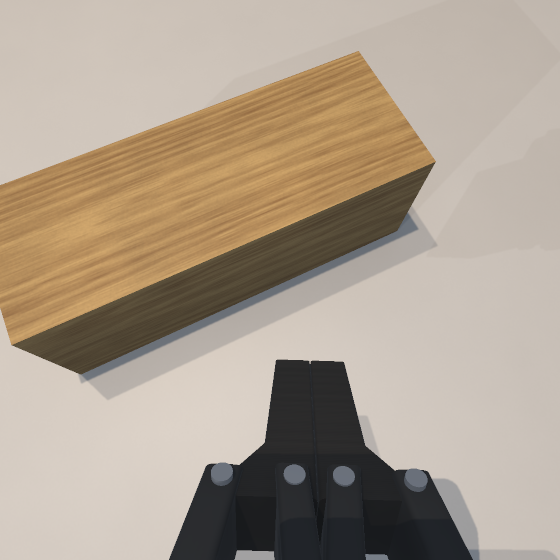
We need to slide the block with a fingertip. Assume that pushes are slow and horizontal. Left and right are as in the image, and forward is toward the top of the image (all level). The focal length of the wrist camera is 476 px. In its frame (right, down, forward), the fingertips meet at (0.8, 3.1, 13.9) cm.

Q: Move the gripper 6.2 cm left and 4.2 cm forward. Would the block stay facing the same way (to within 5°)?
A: No
